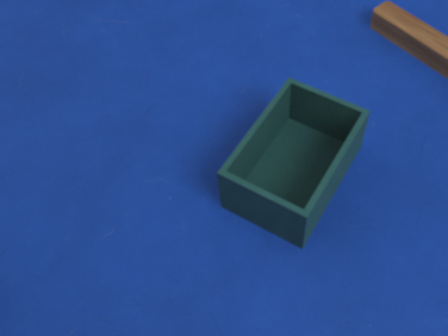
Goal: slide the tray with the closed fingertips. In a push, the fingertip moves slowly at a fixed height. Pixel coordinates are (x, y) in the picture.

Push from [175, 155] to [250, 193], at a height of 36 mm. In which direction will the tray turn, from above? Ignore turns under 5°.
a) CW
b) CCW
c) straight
b
